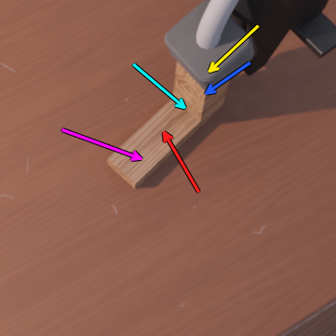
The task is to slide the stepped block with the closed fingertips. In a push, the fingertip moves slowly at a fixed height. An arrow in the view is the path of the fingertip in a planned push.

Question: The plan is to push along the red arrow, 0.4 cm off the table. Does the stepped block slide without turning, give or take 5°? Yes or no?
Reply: No
